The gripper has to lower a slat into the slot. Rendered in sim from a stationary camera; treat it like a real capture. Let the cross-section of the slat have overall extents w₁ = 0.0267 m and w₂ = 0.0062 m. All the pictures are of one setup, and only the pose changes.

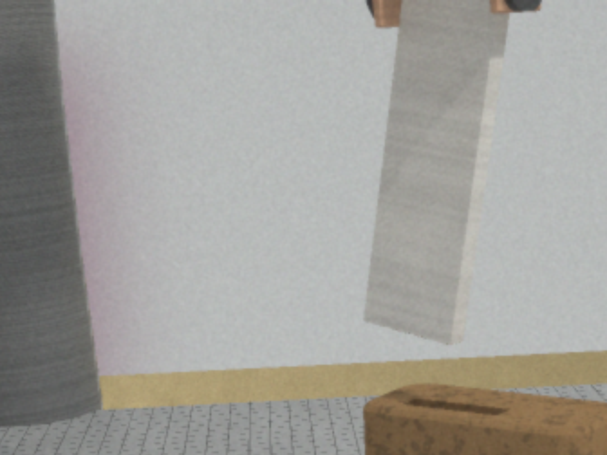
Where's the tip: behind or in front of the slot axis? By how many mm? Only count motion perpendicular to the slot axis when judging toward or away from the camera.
Behind, 7.6 mm
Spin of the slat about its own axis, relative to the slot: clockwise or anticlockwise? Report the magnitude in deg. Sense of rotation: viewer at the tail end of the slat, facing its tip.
Clockwise, 2°
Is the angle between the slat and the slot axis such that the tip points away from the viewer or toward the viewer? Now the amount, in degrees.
Away, 2°
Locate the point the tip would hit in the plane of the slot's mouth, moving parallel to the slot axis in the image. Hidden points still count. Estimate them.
(414, 400)
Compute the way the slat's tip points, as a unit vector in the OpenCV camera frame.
[-0.12, 0.95, 0.30]

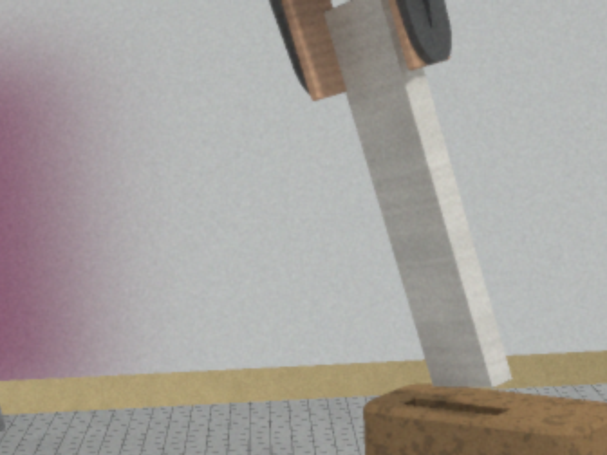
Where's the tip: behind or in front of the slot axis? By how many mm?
In front, 2.3 mm
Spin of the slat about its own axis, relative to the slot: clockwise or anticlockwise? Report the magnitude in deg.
Clockwise, 25°
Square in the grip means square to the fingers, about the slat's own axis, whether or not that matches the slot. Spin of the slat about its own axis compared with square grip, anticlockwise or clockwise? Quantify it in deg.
Clockwise, 31°
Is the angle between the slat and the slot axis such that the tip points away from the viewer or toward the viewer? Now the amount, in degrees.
Toward, 2°
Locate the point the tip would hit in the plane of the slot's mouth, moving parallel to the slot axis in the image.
(472, 408)
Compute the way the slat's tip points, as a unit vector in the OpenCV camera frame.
[0.29, 0.93, 0.21]
